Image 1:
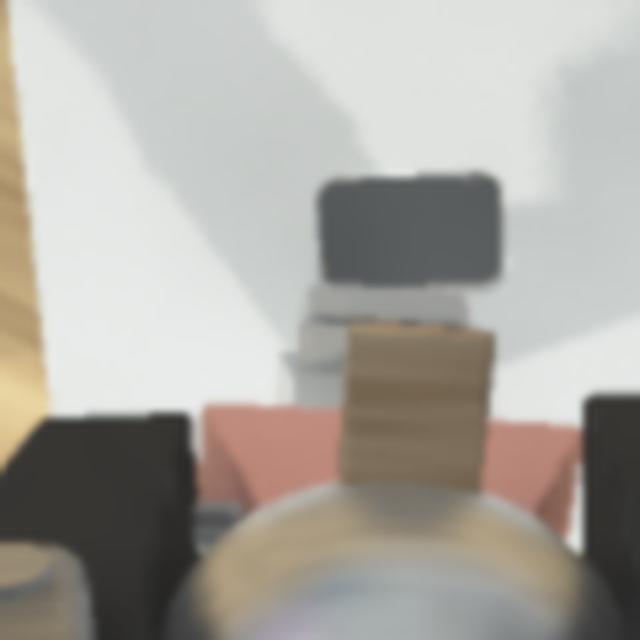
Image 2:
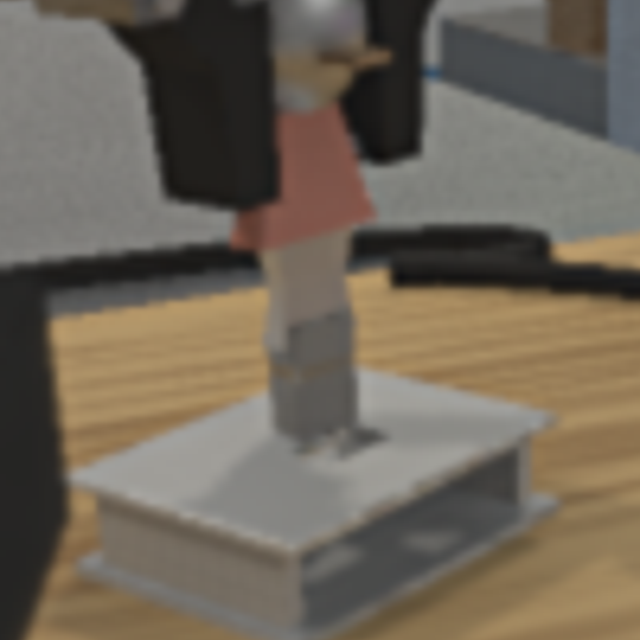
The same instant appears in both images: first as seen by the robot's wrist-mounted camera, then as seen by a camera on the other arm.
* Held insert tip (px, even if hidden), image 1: [382, 334]
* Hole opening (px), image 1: [411, 235]
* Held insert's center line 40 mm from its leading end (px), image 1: [391, 561]
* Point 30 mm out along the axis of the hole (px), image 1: [424, 367]
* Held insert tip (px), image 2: [316, 425]
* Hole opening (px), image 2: [341, 443]
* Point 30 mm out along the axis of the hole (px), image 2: [329, 224]
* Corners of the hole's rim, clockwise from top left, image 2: [289, 451], [349, 424], [393, 435], [333, 463]
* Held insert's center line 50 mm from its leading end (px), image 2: [293, 56]
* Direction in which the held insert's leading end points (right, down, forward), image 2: [0.06, 0.93, 0.36]
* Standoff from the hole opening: 0.5 mm
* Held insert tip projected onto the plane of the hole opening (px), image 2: [316, 428]
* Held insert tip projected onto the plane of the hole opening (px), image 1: [382, 332]
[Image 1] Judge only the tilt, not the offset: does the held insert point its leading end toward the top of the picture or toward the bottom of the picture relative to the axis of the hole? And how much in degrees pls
0 degrees
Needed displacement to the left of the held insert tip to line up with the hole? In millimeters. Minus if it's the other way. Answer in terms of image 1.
-1.8
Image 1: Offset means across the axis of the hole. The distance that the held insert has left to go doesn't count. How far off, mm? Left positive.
1.8 mm
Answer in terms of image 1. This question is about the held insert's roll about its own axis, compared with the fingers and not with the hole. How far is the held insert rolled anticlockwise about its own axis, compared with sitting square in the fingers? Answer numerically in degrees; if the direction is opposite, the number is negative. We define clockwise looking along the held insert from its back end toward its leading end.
-6
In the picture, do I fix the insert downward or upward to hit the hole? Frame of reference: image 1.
Fix it upward in the picture.
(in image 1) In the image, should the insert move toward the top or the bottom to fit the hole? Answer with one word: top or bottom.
top
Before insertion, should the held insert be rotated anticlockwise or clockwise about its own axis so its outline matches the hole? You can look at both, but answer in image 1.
Anticlockwise
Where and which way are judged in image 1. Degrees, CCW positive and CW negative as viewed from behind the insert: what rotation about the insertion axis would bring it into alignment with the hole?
6°
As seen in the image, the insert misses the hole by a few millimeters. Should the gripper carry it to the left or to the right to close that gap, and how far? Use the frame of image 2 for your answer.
To the right, 3.3 mm
